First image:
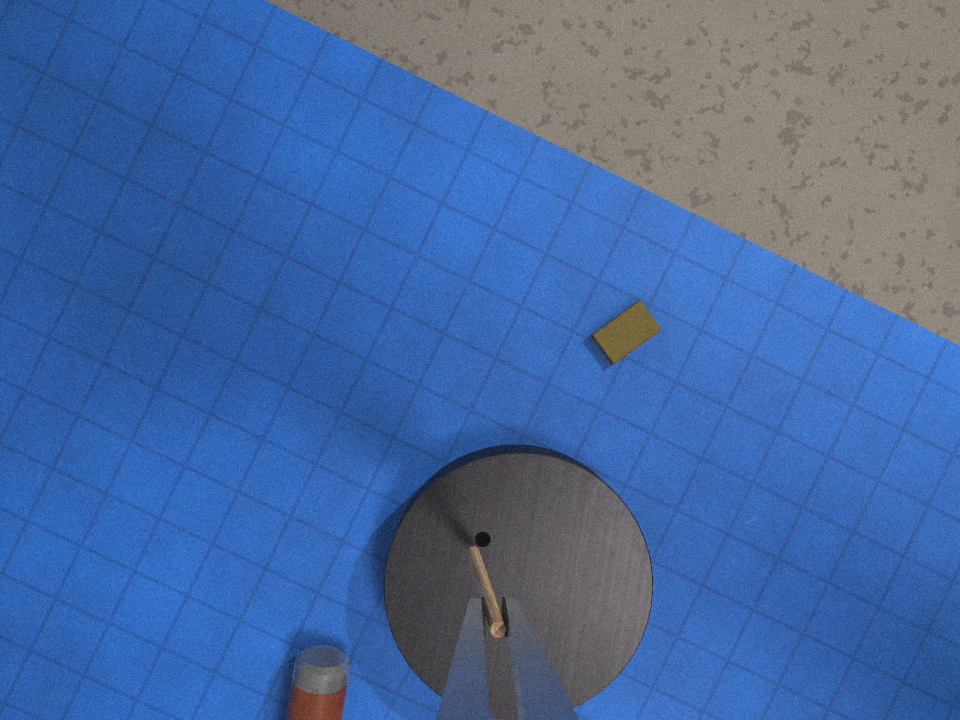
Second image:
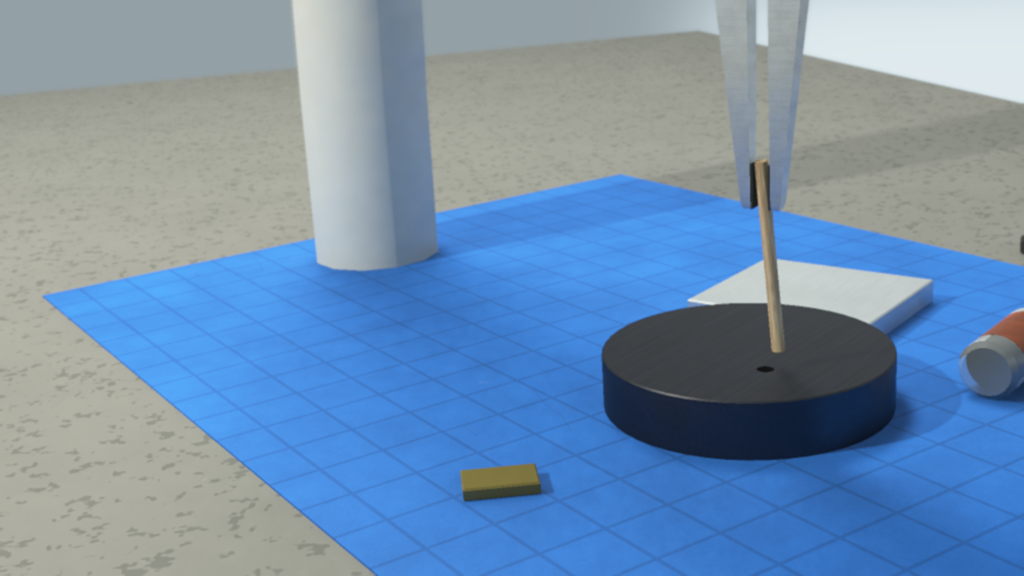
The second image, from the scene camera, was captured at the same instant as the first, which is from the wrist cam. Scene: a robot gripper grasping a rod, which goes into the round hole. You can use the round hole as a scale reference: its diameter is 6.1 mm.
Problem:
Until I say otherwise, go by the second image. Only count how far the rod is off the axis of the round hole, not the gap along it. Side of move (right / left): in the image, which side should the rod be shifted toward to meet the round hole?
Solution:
Left

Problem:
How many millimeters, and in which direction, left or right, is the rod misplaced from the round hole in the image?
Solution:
4.5 mm, right

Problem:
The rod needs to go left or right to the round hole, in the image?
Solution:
Left

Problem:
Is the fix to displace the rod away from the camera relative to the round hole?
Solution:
No

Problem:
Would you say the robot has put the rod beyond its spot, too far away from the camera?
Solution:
Yes

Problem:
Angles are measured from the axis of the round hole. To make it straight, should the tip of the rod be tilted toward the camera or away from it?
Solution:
The tip should be tilted 2° away from the camera.

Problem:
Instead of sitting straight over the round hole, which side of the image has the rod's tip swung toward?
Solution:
Right

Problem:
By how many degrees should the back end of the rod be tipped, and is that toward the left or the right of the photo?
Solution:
5°, toward the right.

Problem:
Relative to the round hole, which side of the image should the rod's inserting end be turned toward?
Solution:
Left
